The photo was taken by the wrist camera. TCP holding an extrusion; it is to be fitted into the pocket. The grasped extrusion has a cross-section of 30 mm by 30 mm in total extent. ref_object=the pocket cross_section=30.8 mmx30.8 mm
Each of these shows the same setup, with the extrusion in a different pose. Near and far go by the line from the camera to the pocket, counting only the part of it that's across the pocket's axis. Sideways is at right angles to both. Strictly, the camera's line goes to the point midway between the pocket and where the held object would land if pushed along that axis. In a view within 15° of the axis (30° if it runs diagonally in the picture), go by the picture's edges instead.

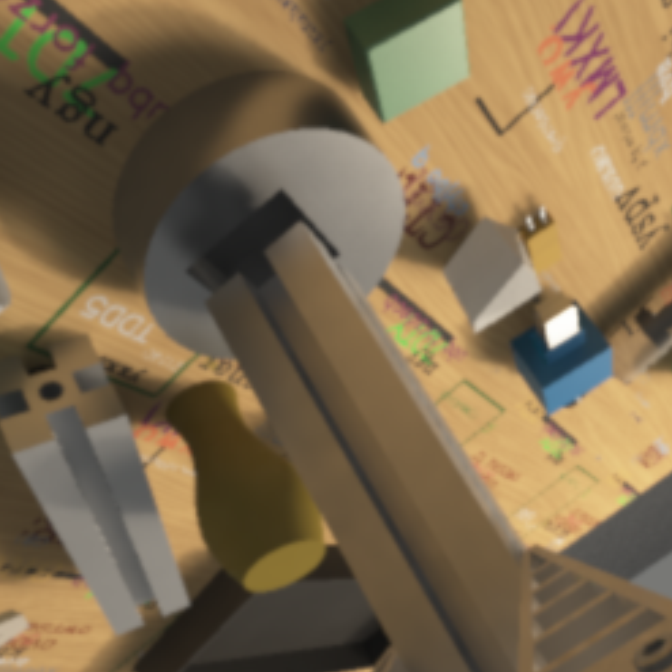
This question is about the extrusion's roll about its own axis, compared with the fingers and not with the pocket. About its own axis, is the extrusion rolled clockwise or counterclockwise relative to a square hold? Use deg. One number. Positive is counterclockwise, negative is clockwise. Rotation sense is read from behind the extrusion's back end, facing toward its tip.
0
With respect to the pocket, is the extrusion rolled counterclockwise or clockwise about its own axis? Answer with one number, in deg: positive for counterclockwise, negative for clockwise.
0
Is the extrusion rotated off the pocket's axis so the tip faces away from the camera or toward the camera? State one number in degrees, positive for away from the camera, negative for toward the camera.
0
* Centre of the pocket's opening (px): [266, 262]
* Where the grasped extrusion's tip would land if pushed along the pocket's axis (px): [266, 262]

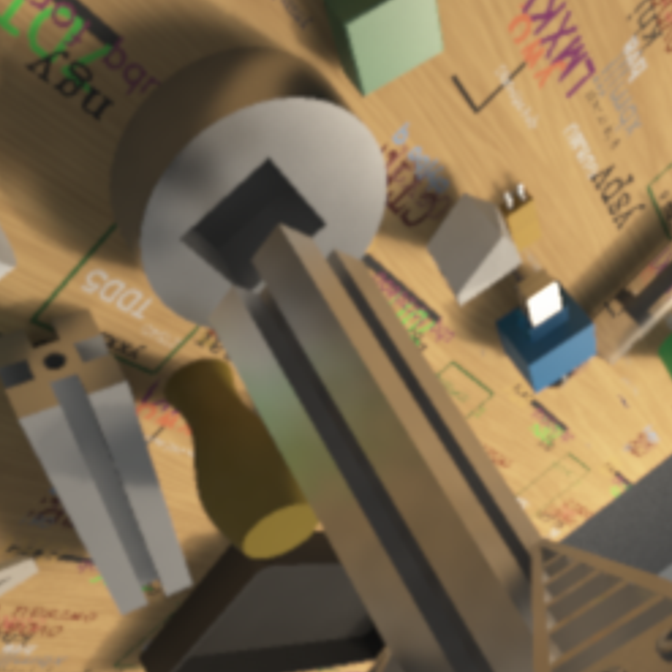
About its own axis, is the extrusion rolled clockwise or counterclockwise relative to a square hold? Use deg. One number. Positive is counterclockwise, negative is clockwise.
17
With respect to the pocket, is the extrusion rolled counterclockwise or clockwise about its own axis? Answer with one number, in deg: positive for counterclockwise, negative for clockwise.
17
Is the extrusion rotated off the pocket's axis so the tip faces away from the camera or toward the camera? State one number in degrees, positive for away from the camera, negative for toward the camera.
-1
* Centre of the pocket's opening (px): [256, 231]
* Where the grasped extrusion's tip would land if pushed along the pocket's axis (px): [240, 218]

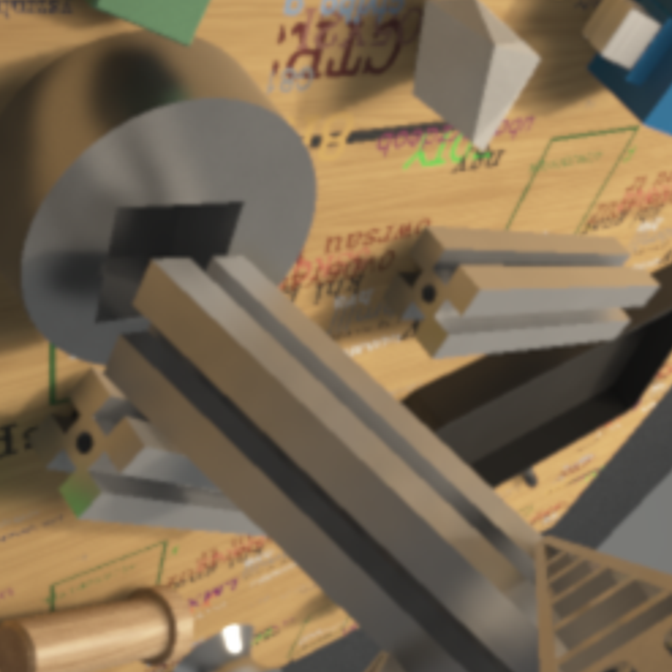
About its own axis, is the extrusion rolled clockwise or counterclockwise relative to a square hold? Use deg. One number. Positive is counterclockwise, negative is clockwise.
22
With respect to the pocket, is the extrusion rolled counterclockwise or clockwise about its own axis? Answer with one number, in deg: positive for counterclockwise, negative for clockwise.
-14
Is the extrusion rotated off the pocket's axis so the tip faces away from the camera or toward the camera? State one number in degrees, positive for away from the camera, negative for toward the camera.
-8
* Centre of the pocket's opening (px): [168, 262]
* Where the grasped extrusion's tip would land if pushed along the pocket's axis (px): [154, 285]

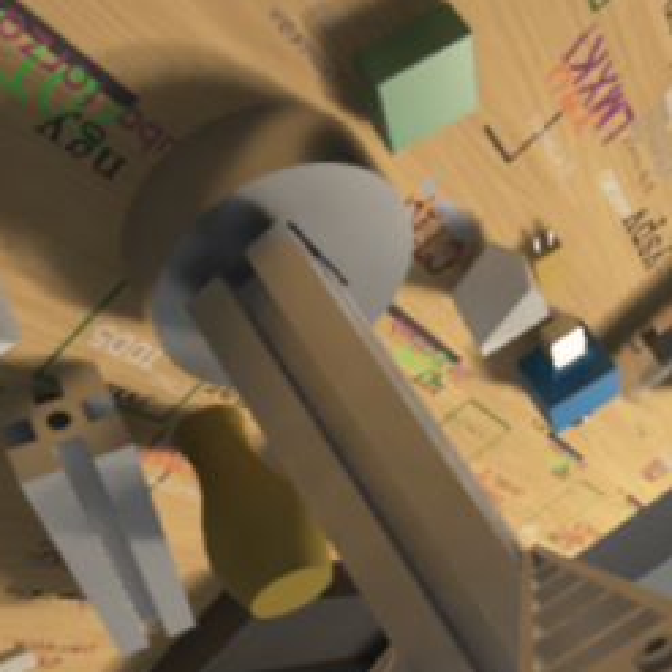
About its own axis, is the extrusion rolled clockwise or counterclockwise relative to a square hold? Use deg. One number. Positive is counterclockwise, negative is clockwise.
0
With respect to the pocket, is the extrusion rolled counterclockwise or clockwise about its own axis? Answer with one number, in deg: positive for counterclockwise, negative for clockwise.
0
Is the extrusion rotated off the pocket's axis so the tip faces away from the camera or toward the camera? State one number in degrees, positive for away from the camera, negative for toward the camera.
-3
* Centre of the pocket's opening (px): [274, 292]
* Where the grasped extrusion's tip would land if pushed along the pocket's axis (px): [258, 281]

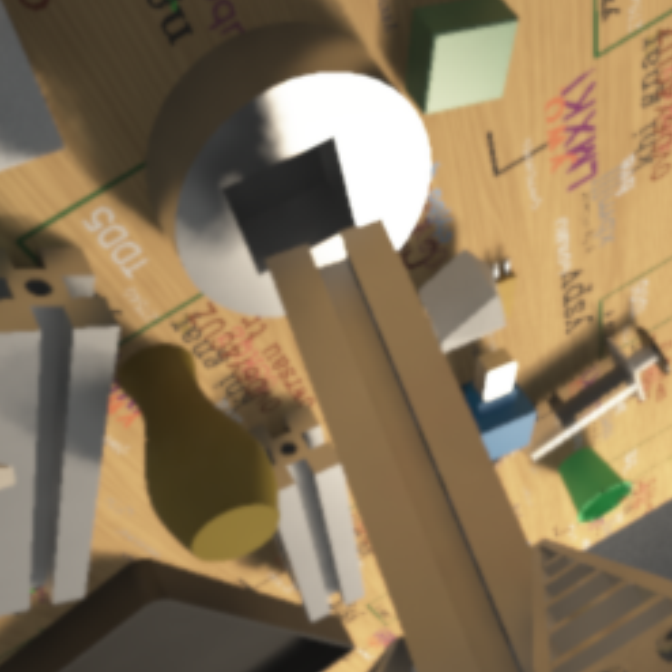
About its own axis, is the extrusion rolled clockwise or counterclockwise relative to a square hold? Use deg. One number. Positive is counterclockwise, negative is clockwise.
-19
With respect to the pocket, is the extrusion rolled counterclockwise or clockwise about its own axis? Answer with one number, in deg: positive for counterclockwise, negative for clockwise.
0
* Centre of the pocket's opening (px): [294, 209]
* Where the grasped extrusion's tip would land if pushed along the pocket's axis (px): [300, 224]

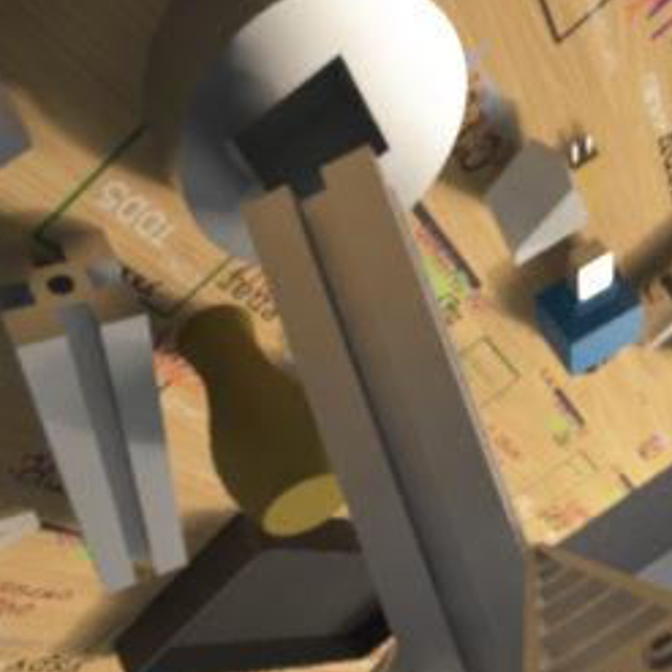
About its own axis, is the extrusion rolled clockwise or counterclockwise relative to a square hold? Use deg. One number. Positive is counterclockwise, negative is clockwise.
-3
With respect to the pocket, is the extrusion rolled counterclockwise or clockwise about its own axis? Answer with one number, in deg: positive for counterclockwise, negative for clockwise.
-1
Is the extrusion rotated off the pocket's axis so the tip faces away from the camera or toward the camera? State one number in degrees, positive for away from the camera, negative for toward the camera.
-13
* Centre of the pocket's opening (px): [312, 146]
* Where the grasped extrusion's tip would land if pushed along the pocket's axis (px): [295, 160]

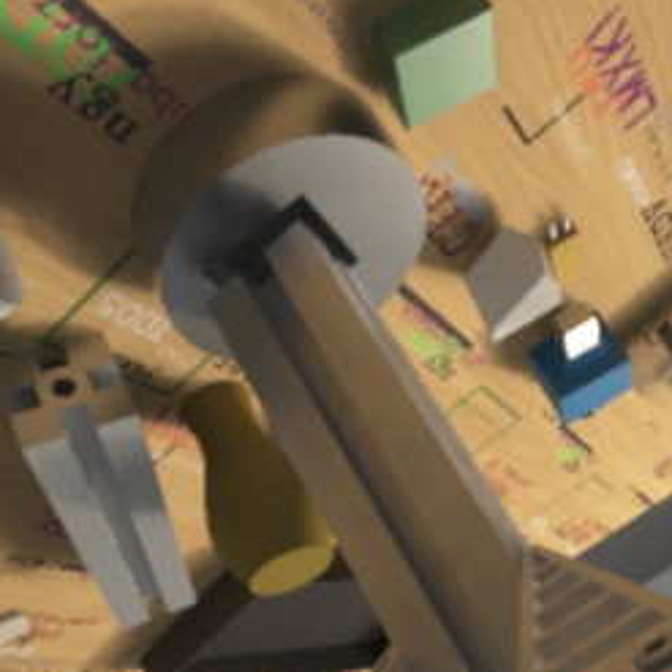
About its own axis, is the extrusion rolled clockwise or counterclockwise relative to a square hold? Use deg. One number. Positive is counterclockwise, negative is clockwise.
2
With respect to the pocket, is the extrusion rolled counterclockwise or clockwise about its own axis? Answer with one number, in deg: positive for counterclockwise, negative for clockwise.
2
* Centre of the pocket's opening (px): [284, 266]
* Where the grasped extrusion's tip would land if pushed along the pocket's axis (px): [275, 273]

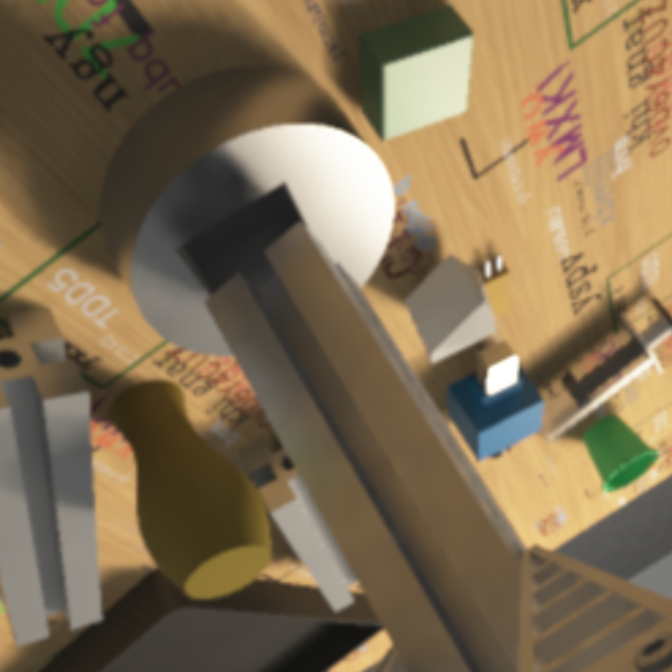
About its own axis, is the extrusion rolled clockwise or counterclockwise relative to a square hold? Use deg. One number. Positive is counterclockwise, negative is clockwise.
0
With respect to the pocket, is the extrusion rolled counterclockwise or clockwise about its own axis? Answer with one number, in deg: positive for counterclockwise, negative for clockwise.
11
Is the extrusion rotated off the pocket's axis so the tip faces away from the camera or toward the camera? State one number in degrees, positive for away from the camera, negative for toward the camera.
0
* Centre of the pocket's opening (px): [254, 255]
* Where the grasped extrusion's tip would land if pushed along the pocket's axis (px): [262, 255]
